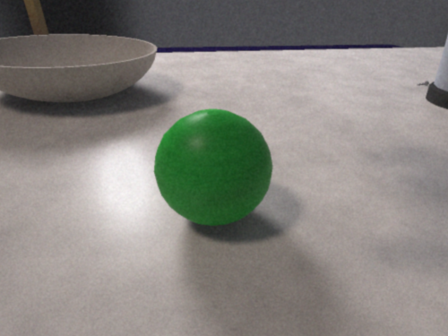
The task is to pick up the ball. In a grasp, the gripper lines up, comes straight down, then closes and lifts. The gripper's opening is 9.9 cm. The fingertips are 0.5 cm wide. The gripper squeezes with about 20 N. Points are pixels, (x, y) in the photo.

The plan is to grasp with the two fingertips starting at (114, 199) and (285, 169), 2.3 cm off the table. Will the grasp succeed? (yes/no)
yes
